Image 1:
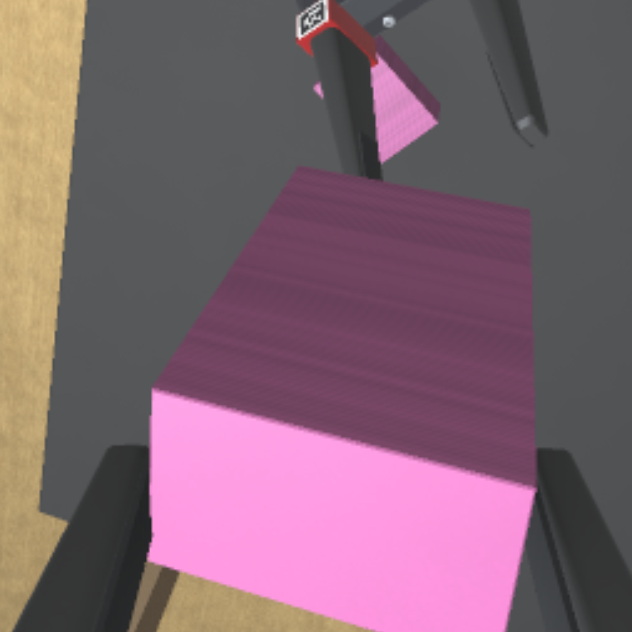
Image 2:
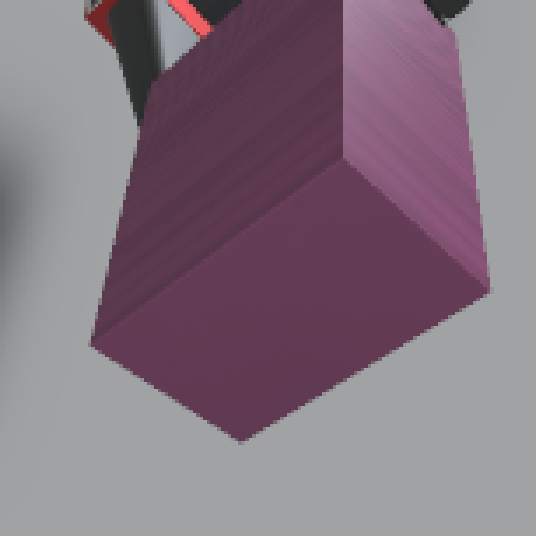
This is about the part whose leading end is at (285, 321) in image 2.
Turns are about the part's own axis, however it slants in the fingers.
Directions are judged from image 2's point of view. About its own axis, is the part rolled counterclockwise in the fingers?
yes
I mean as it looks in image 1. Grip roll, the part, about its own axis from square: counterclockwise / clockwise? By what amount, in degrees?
clockwise, 5 degrees
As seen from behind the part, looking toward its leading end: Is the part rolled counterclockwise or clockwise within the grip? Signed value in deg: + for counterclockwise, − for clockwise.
-5
